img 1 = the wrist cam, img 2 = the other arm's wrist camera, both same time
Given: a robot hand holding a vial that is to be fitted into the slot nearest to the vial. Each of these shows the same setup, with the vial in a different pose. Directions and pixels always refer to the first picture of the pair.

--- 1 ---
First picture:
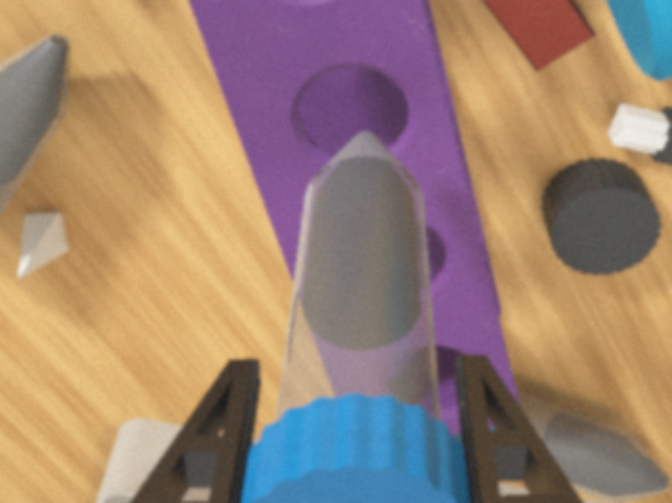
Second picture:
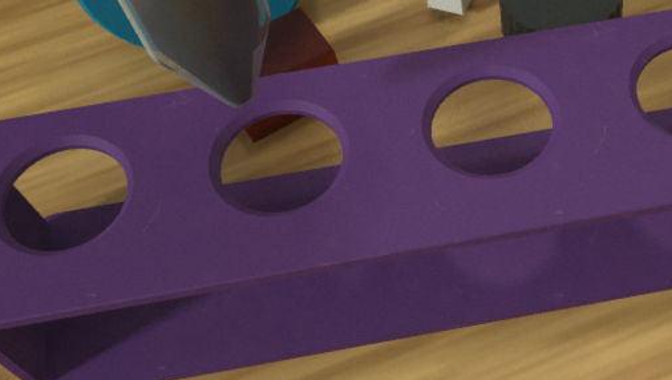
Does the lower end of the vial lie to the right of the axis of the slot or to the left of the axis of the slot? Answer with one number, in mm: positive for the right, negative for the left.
3.1
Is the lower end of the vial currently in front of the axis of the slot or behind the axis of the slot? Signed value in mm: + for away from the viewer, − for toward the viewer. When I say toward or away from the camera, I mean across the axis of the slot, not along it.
-4.5
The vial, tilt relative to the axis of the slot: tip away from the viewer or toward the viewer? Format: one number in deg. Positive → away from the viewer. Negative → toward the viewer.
0
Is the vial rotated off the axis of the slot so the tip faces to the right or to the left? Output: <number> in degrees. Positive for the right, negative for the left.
0
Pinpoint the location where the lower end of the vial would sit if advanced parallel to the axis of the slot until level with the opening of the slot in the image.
x=366, y=103

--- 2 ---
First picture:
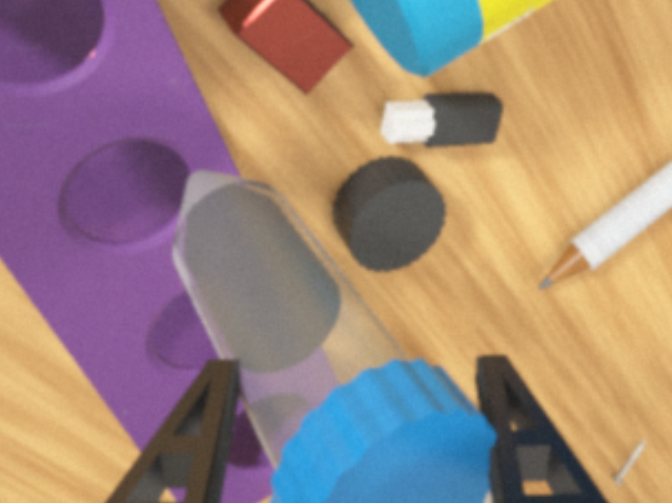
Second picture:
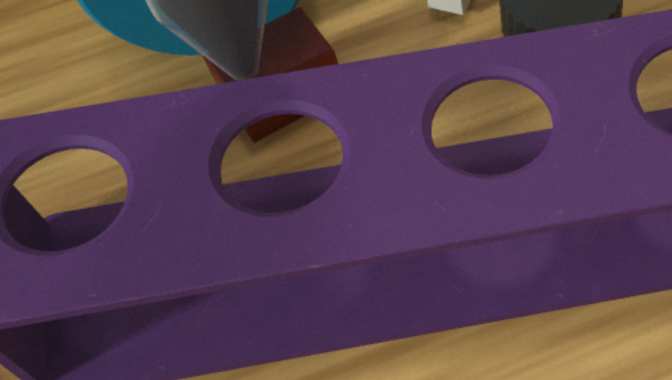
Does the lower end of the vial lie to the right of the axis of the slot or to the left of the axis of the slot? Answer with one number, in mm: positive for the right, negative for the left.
15.5
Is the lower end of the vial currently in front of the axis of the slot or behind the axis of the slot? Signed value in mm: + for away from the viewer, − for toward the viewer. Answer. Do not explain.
-5.9
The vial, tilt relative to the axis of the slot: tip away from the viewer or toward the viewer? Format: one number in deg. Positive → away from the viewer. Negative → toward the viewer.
2
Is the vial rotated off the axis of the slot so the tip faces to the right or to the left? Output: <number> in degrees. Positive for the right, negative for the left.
-6
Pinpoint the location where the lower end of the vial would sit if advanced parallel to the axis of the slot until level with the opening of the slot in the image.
x=189, y=154

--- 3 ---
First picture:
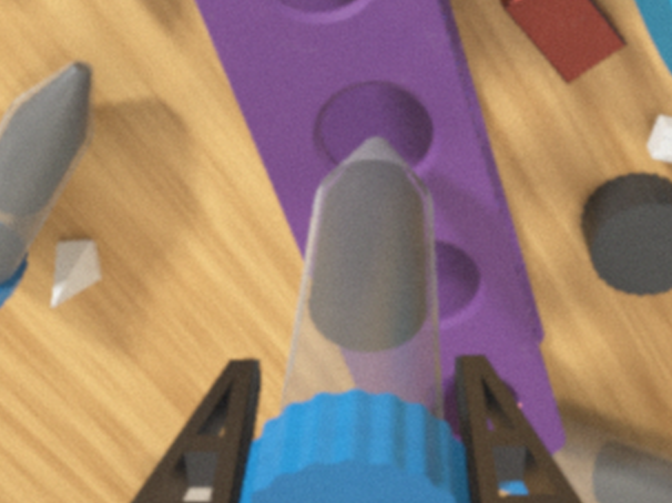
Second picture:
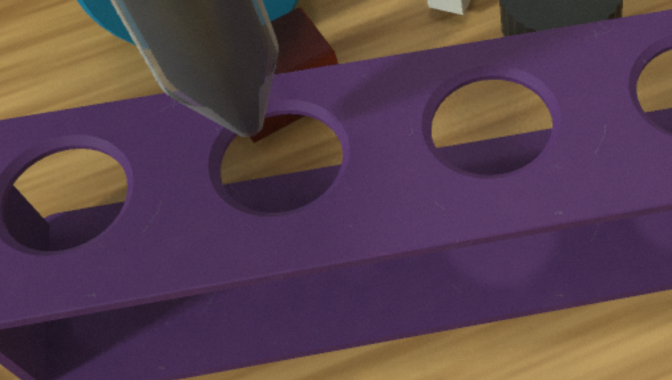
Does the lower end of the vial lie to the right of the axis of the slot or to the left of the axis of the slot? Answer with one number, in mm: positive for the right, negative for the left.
0.1
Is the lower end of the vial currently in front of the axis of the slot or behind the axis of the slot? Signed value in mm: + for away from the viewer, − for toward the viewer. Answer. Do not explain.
-4.2
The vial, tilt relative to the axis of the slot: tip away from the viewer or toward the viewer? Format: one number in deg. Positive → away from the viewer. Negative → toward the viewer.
0
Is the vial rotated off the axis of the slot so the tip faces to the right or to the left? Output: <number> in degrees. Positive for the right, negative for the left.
0
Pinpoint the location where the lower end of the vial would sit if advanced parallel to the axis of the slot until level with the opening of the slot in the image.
x=378, y=123

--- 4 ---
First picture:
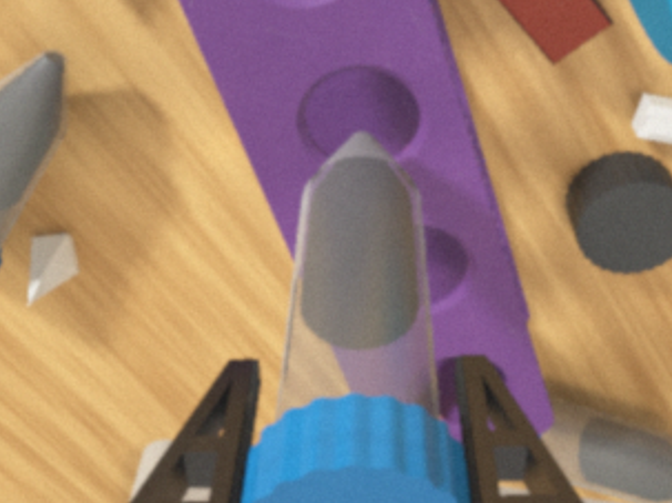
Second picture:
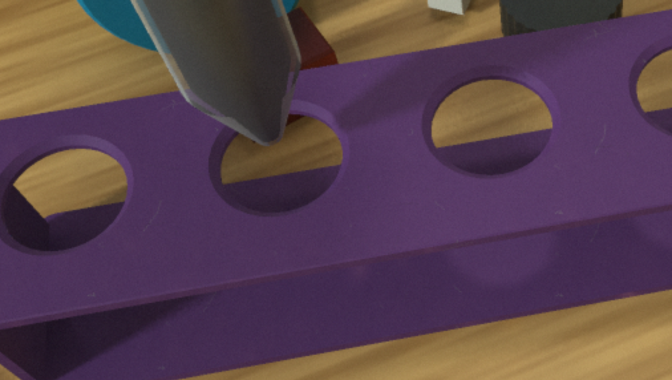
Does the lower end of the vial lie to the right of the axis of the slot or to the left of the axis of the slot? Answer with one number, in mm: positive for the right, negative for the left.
0.0
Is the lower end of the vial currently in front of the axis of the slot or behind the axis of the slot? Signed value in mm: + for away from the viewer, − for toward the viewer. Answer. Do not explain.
0.0
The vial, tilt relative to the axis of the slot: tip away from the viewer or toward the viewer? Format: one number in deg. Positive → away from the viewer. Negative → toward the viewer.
0
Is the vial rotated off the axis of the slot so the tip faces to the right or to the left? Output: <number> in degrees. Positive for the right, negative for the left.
0
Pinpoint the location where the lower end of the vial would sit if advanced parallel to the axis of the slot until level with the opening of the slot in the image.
x=362, y=122

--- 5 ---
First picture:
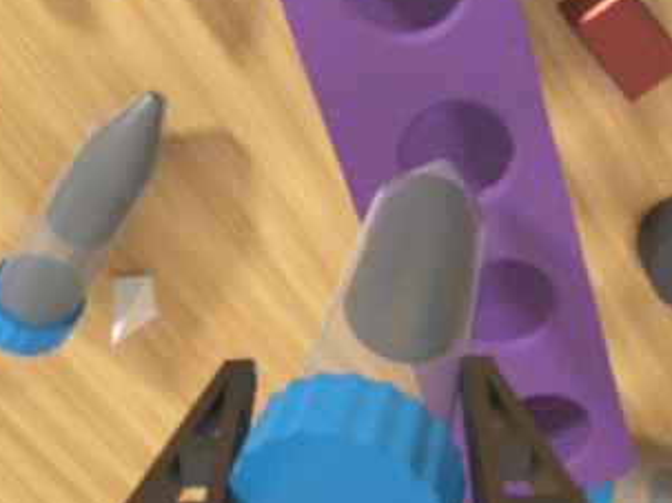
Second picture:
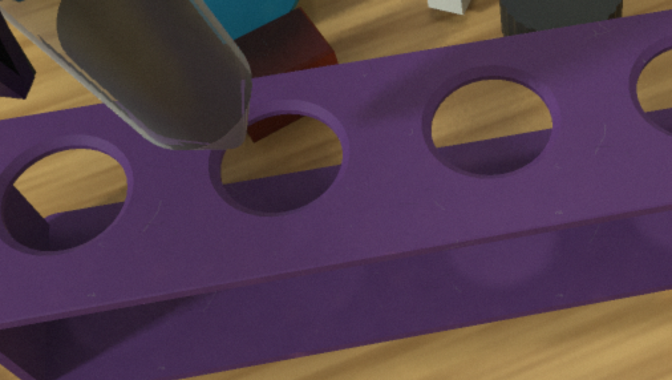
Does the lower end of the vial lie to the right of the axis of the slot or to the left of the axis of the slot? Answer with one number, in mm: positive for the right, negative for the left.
-4.7
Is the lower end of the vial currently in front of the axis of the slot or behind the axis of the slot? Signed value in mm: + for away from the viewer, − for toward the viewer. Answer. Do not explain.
-6.1
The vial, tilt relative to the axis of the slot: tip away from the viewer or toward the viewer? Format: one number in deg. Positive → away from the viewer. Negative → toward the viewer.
4
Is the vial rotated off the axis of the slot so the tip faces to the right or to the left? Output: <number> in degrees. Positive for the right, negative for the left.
13
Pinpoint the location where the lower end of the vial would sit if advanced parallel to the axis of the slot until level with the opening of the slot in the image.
x=438, y=138
